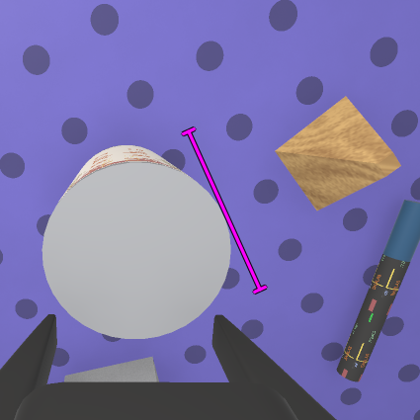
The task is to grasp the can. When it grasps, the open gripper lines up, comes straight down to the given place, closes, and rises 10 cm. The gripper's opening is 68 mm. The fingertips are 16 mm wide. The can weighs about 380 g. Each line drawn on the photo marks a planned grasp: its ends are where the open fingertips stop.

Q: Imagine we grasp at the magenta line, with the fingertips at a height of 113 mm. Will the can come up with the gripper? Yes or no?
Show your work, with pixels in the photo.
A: Open fingertips: [188, 131] and [259, 289]
Way in: clear.
Between the pads: nothing. They close 3 mm short of it.
Answer: No
